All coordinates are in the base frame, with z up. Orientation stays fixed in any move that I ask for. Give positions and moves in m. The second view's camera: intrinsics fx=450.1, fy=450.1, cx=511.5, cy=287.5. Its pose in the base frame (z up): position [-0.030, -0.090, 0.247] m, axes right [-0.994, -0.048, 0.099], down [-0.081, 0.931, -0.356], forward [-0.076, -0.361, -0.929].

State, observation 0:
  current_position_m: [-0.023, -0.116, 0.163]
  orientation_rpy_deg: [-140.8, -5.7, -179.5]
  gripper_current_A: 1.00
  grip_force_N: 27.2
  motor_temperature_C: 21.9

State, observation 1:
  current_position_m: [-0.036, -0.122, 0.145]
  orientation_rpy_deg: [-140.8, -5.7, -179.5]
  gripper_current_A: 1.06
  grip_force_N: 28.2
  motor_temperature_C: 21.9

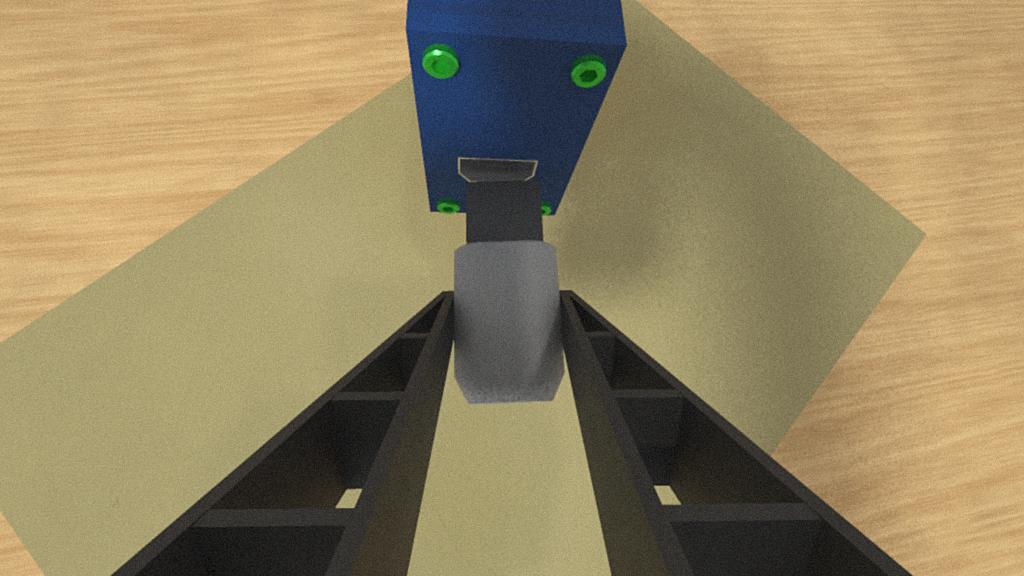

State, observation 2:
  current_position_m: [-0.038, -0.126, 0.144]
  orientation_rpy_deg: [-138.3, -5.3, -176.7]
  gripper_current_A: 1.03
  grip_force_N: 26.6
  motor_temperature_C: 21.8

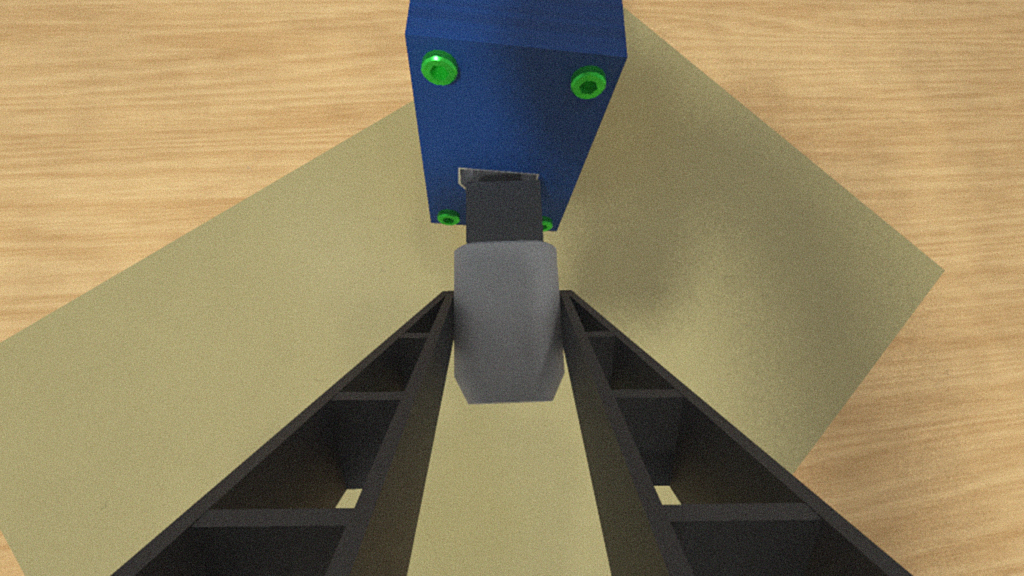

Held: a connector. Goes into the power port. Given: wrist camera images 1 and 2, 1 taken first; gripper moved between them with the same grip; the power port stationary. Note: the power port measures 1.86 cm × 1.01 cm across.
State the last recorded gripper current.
1.03 A
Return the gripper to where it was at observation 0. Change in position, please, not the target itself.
[0.015, 0.010, 0.019]
